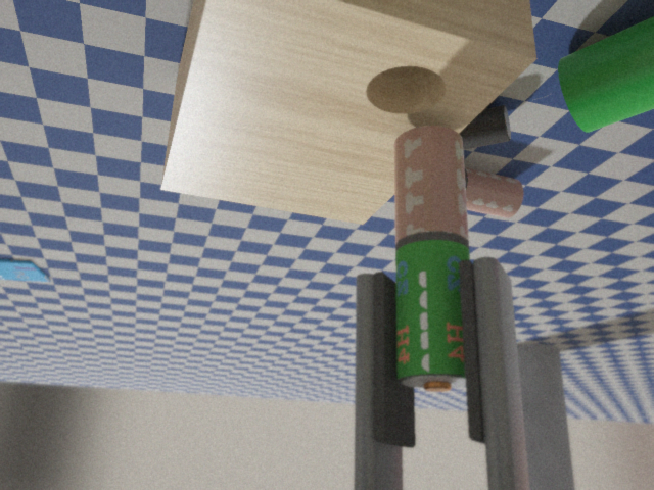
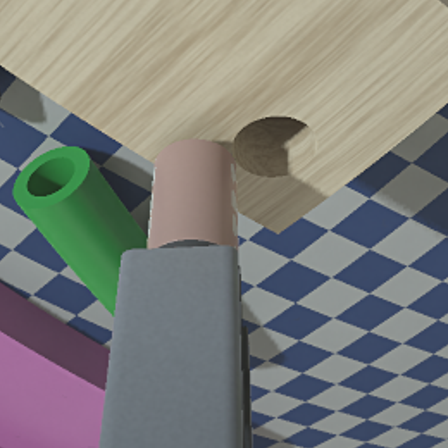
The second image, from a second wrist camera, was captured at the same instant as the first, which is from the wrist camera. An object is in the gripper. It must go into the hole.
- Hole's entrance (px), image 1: (405, 91)
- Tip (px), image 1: (428, 142)
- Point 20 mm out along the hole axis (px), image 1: (407, 183)
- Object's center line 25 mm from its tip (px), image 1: (432, 253)
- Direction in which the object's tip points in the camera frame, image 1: [0.02, -0.93, 0.37]
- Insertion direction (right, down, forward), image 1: [0.02, -0.93, 0.37]
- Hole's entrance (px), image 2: (274, 147)
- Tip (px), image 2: (195, 166)
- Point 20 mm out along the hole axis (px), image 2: (282, 230)
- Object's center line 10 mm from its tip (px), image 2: (193, 207)
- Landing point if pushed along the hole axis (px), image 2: (195, 153)
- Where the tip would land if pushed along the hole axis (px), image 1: (427, 128)

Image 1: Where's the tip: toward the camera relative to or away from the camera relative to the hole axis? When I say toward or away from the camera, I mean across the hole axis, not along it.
Away

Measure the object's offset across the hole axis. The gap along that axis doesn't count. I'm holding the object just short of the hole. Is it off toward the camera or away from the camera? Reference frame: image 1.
It's off away from the camera.

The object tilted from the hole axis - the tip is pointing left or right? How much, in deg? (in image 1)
0°

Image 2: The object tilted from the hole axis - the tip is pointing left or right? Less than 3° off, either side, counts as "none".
none
